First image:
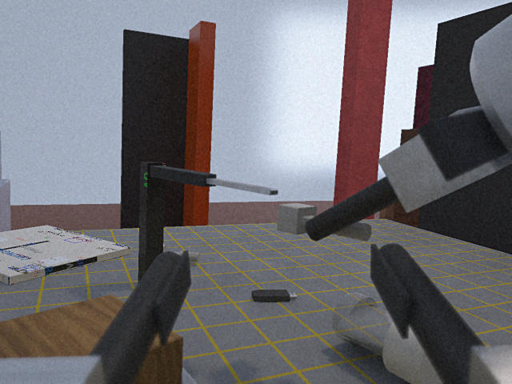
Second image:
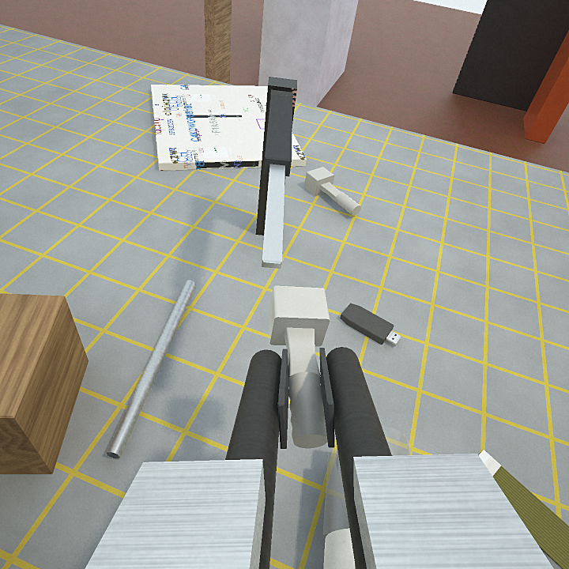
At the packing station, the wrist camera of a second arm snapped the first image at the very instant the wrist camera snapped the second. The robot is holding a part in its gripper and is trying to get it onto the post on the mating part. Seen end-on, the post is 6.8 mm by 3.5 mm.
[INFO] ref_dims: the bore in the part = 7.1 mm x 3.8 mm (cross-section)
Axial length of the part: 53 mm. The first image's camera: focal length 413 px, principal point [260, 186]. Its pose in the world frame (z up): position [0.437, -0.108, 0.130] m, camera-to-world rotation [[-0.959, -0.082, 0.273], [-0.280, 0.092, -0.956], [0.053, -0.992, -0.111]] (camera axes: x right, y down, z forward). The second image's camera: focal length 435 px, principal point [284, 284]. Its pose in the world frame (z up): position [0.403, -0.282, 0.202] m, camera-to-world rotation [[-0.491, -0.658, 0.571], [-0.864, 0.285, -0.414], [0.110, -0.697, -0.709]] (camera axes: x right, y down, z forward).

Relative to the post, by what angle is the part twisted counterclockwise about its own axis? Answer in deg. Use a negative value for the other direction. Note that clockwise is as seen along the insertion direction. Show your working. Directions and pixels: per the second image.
Across its leading end, its midline runs from [270, 299] to [320, 302]
Matched to the post, that would run from [270, 300] to [320, 301]
So it's rolled about 1° clockwise
=> -1
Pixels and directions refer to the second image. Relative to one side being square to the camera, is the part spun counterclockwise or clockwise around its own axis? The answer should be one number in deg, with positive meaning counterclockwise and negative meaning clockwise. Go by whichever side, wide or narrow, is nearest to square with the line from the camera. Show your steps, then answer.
Across its leading end, its midline runs from [270, 299] to [320, 302]
Square to the camera, that would run from [270, 303] to [321, 298]
So it's rolled about 13° clockwise
=> -13
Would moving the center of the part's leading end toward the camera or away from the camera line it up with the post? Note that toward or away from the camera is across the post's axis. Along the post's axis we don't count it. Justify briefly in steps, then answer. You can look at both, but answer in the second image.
The second image: leading end at [295, 300], post at [271, 265]
The first image: leading end at [287, 216], post at [274, 192]
Let g be the gap along the axis, d the offset away from the second image's camera, and s the offset to the right in the second image
s ≈ 9.0 mm
In the second image it looks 12.4 mm out along the axis: 0.68 g + 0.73 d - 0.03 s = 12.4
In the first image it looks 12.9 mm across the axis (down is positive): 0.97 d - 0.26 s = 12.9
Solving: g = 1.8 mm, d = 15.7 mm
=> toward
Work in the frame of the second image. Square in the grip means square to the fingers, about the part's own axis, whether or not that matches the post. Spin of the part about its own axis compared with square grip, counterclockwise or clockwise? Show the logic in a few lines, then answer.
Across its leading end, its midline runs from [270, 299] to [320, 302]
Square in the fingers, that would run from [270, 302] to [321, 298]
So it's rolled about 11° clockwise
=> clockwise
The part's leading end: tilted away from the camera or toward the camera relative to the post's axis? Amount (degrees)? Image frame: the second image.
0°
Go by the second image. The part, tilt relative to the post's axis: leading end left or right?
left
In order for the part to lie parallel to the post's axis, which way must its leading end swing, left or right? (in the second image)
right
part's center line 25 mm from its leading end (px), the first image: [321, 223]
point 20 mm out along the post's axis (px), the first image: [300, 196]
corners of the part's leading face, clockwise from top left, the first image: [278, 204], [297, 202], [295, 227], [276, 230]
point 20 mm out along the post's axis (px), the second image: [269, 309]
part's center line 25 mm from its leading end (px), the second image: [301, 357]
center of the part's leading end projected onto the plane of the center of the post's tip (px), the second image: [295, 297]
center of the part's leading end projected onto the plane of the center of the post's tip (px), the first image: [285, 215]
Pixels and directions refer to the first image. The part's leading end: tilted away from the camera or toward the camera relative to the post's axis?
toward
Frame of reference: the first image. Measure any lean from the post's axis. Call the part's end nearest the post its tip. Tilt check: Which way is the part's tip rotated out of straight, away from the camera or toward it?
The tip is rotated 4° toward the camera.
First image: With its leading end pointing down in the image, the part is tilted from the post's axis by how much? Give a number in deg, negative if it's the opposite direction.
1
